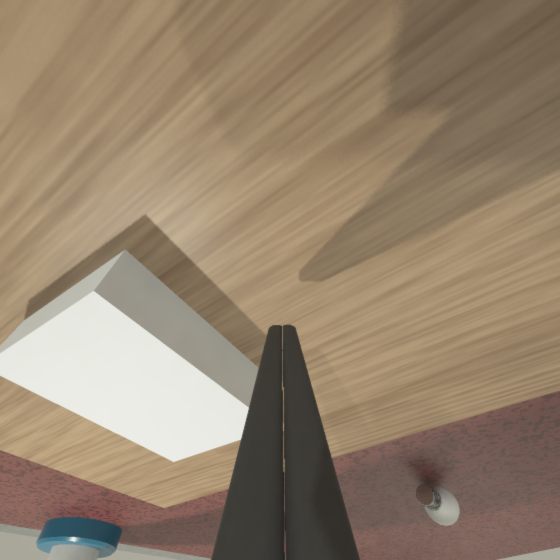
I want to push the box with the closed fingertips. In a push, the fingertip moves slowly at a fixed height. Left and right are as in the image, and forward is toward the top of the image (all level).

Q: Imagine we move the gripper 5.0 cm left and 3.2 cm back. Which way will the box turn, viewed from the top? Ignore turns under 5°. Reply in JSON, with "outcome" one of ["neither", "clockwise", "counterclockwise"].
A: {"outcome": "neither"}

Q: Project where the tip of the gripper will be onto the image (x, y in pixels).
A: (181, 373)

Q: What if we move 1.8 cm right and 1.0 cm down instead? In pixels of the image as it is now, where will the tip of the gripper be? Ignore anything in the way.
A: (320, 313)
